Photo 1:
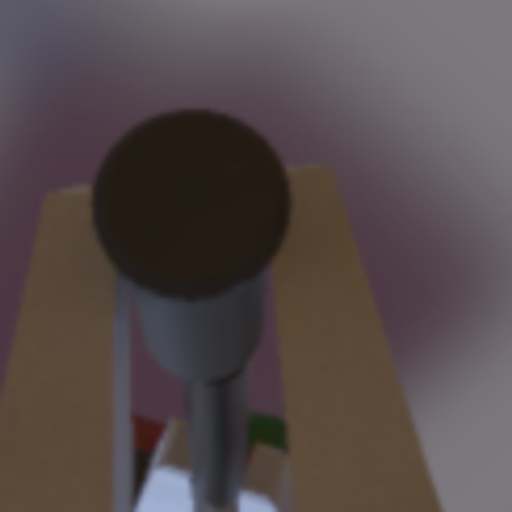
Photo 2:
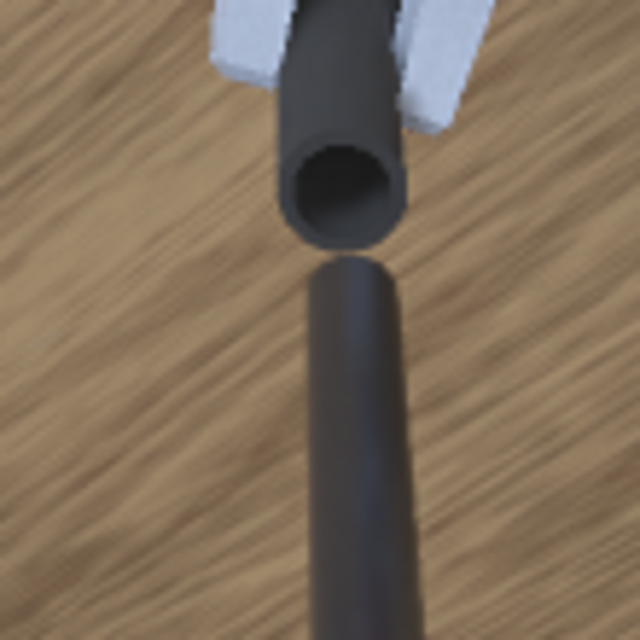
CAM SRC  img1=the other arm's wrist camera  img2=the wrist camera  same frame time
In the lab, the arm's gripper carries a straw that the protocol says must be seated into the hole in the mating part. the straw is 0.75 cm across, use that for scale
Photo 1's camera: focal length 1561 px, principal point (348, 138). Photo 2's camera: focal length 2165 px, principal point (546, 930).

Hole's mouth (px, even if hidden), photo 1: (203, 321)
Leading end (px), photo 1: (213, 346)
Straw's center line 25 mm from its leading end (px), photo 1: (216, 399)
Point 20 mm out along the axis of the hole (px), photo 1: (208, 371)
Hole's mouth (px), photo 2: (342, 192)
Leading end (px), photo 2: (352, 298)
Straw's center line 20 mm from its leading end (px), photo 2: (358, 439)
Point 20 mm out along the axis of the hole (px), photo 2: (349, 316)
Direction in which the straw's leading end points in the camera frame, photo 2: [-0.09, -0.71, 0.70]
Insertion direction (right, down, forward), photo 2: [-0.09, -0.71, 0.70]
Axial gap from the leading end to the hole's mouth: 14.8 mm
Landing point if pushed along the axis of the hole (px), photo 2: (347, 208)
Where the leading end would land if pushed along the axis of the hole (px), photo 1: (210, 307)

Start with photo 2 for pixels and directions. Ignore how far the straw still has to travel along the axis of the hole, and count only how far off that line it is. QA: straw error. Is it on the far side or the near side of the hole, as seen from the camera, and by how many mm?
Far side, 1.4 mm

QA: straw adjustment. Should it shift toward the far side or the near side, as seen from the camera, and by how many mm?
Near side, 1.4 mm
